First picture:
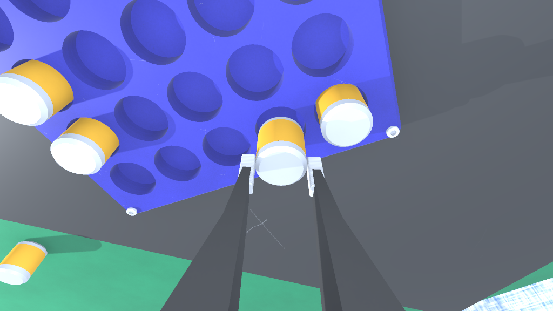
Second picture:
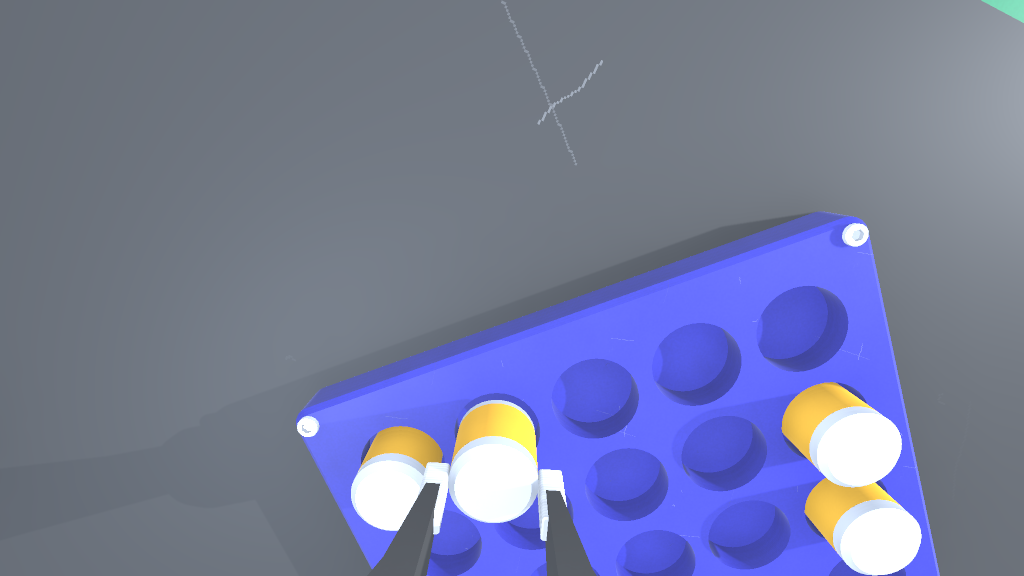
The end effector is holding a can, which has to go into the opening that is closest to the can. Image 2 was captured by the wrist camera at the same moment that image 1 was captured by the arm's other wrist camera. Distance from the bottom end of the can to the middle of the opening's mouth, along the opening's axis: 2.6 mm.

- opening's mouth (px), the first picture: (280, 129)
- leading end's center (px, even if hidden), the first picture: (280, 134)
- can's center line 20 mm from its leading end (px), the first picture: (281, 156)
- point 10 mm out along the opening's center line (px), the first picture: (280, 139)
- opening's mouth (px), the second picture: (497, 432)
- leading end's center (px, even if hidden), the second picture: (496, 431)
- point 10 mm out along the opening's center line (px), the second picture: (496, 448)
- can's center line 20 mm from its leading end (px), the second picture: (494, 467)
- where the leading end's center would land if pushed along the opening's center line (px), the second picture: (497, 427)
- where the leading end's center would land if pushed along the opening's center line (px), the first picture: (280, 131)
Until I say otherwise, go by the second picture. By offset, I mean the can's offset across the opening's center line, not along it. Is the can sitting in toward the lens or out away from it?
in
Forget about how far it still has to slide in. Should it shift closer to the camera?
No
